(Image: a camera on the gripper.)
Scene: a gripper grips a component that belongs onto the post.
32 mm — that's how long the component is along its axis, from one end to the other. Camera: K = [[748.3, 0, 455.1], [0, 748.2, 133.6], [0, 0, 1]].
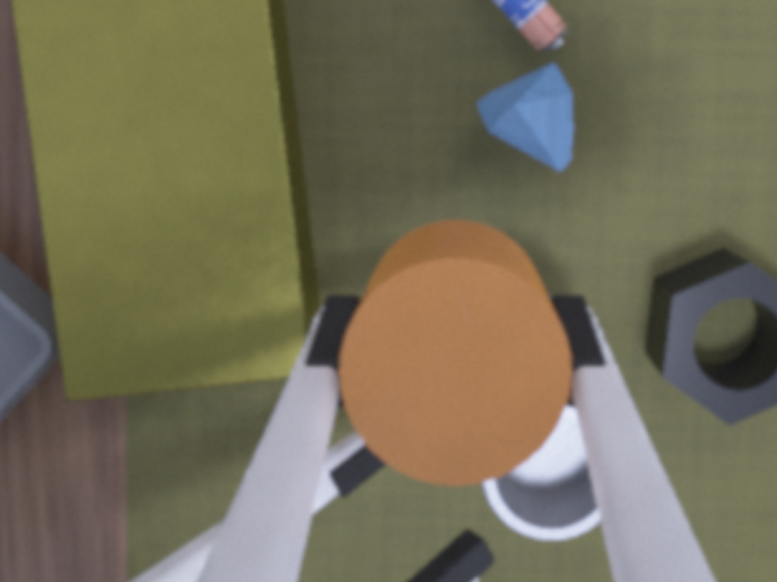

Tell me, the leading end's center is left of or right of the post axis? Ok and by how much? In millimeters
12.8 mm left

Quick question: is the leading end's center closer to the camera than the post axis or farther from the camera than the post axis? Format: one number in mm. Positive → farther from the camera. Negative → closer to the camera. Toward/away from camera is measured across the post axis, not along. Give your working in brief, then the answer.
Leading end at x=455, y=308, post at x=552, y=472
Gap along the axis ≈ 7.6 mm
Pushed straight on, it lands at x=455, y=296
Its miss has a component of 189.4 px closer to the camera
Scale that way ≈ 5.07 px/mm
Offset = 189.4 / 5.07 = 37.4 mm
=> -37.4

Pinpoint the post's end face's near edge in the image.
x=541, y=406

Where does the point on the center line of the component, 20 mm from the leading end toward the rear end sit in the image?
x=455, y=344

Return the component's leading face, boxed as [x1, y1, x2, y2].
[366, 220, 544, 395]

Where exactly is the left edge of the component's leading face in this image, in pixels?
x=368, y=322

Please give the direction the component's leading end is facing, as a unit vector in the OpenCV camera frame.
[0.00, -0.05, 1.00]

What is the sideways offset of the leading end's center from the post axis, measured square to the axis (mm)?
39.5
